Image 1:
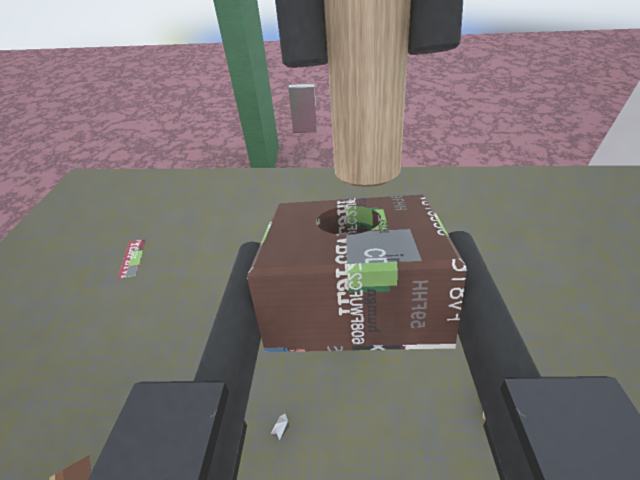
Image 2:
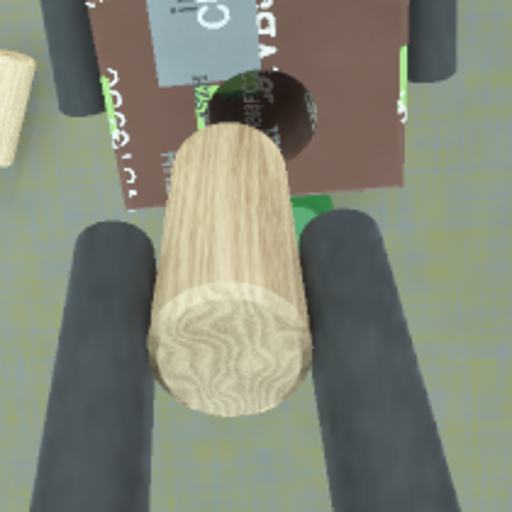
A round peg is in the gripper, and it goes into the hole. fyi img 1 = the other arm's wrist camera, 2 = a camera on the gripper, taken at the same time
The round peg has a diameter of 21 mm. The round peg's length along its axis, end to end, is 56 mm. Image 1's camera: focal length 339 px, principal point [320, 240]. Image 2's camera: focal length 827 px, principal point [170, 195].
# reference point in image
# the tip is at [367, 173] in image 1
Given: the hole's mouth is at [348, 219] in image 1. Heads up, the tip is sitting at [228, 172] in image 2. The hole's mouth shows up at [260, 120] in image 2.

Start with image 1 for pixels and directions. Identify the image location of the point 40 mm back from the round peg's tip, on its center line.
[366, 30]
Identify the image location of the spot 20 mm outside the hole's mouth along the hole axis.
[345, 162]
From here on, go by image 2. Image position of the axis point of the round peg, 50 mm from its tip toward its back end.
[229, 330]
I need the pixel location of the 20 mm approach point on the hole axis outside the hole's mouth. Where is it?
[266, 173]
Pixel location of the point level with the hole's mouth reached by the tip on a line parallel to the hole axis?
[226, 133]
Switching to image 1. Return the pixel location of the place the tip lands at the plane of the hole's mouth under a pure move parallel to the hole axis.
[368, 215]
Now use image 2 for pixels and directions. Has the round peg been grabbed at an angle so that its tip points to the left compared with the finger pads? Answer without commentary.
no
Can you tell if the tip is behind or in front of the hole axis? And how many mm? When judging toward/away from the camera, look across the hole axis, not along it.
behind, 2.2 mm
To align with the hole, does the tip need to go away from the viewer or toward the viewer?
toward
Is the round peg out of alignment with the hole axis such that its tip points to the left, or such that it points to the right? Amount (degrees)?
right, 1°
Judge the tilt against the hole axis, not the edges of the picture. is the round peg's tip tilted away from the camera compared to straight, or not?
yes
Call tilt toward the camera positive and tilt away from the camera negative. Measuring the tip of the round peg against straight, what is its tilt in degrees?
-7°
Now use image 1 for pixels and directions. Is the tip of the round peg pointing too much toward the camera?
No
